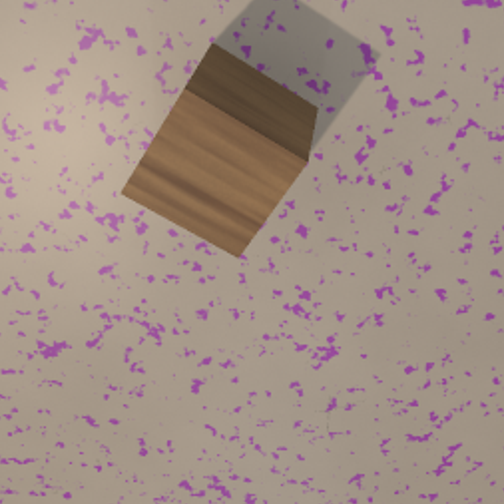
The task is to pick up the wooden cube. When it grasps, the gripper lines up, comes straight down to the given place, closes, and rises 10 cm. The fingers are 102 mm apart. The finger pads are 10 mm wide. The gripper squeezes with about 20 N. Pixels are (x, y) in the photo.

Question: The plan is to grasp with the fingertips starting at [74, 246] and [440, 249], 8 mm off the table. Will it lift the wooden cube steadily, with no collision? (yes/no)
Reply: no
